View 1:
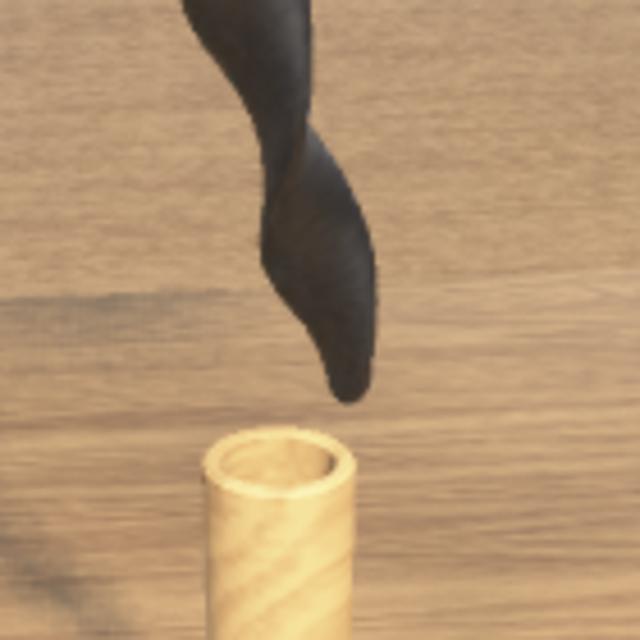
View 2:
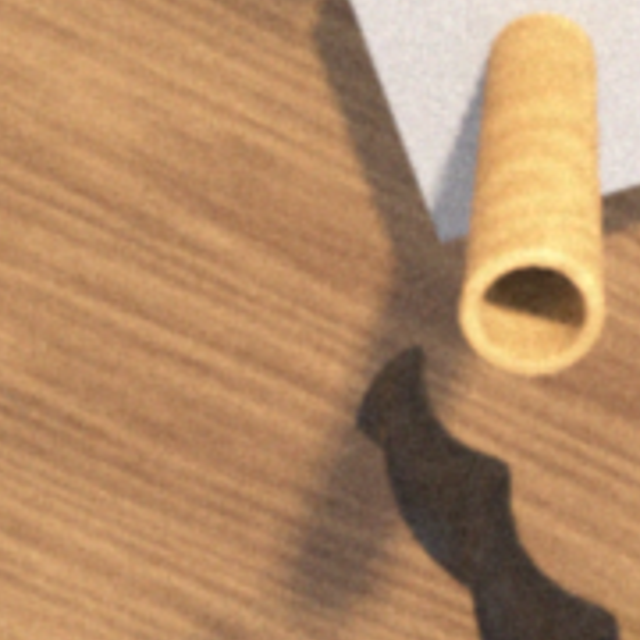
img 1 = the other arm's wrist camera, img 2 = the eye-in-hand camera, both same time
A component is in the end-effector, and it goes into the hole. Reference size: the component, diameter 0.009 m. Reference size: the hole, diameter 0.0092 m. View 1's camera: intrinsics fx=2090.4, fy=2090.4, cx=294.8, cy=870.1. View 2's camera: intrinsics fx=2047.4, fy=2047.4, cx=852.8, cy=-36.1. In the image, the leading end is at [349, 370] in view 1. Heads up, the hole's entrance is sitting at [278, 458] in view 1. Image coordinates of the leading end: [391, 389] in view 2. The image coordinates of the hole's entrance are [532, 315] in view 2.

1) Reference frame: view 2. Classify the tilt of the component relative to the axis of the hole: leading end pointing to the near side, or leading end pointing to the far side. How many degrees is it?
5 degrees to the far side

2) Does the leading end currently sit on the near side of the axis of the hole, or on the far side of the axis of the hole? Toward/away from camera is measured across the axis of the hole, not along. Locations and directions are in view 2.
far side

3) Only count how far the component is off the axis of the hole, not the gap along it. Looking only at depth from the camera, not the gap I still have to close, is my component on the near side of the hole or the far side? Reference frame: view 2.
It's on the far side.

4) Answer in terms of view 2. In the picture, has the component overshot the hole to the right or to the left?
It has overshot to the left.

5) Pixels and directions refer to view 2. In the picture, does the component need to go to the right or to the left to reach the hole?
It needs to go to the right.

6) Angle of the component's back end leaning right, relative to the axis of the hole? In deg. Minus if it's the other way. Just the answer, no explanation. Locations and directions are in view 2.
+20

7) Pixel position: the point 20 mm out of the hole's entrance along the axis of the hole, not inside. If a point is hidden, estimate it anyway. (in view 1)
[279, 212]

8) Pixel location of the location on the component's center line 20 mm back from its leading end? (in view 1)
[292, 166]

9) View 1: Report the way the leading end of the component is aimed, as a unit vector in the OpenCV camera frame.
[0.24, 0.60, 0.77]

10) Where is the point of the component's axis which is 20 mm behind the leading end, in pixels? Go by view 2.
[462, 501]

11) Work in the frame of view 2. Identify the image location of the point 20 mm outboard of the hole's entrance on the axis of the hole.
[527, 438]

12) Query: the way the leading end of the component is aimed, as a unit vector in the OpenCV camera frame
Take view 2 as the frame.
[-0.47, -0.26, 0.85]

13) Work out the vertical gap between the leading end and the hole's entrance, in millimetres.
2.4

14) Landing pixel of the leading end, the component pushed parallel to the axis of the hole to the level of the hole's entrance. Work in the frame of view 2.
[393, 375]

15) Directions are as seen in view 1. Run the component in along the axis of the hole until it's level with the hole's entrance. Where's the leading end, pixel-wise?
[348, 397]

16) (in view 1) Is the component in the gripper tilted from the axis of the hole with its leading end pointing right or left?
right

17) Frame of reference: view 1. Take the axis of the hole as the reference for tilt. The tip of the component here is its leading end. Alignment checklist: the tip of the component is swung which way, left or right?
right

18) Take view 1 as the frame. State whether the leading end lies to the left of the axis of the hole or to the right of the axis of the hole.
right

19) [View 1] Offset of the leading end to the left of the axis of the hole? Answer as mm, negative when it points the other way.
-5.7
